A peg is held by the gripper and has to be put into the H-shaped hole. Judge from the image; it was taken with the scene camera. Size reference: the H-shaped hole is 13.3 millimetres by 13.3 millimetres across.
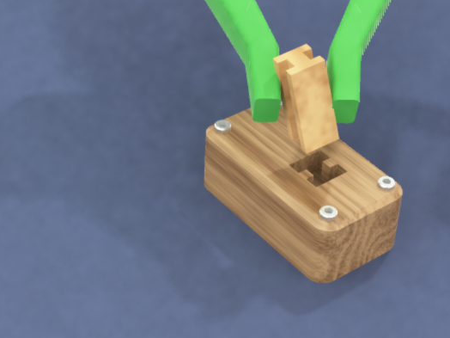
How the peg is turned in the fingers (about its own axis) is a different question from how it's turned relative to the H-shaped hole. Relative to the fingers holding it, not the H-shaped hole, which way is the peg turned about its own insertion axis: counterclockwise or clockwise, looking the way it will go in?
Counterclockwise
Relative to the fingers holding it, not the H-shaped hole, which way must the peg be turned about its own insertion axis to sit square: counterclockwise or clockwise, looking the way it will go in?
Clockwise
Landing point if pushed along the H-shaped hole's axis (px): (310, 165)
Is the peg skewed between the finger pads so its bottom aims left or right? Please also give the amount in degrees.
13.4 degrees right
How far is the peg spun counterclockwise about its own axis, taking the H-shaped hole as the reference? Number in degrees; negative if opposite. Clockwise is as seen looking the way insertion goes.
-12.4
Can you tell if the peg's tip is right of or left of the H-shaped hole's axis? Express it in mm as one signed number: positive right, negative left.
-2
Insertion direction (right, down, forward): [-0.03, 0.79, 0.61]
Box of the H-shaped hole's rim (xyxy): [290, 151, 345, 185]
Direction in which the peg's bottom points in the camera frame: [0.20, 0.79, 0.58]
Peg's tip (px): (313, 137)
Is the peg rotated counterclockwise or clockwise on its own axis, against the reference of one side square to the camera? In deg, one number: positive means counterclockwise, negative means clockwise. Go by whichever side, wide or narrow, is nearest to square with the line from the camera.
+22.0
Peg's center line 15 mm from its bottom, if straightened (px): (318, 98)
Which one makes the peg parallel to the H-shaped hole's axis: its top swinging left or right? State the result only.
Right
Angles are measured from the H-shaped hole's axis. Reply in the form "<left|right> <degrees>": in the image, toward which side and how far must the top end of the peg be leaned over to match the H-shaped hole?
right 13.7
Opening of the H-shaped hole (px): (318, 168)
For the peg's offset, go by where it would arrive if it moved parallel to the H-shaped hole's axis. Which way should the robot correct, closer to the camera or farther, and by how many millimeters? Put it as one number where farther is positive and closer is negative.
-1 mm
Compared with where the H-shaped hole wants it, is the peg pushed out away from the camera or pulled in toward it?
Pushed out
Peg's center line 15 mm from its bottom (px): (306, 98)
